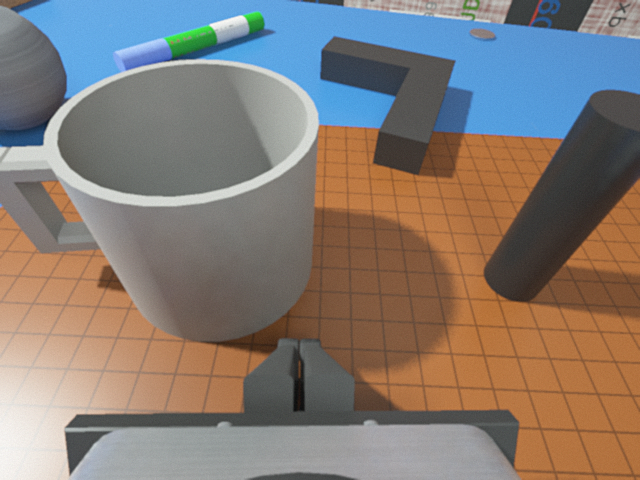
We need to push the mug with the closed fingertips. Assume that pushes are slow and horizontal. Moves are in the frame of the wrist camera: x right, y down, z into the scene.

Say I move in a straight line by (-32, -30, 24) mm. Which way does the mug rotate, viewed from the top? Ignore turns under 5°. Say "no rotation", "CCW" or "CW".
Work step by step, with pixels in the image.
The push goes from (299, 363) to (228, 275).
In the image, it goes mostly up.
The center of mass is at (198, 214). Projected to the push's height, it's at (208, 248).
The push's line passes through the center of mass.
Pushing up, through the center of mass, slides it with almost no turn.
Answer: no rotation

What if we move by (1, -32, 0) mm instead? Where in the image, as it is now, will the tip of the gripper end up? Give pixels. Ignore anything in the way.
(301, 277)

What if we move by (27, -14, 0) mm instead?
(372, 325)

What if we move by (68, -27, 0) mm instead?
(484, 291)

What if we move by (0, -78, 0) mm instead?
(299, 151)

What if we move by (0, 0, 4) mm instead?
(300, 359)
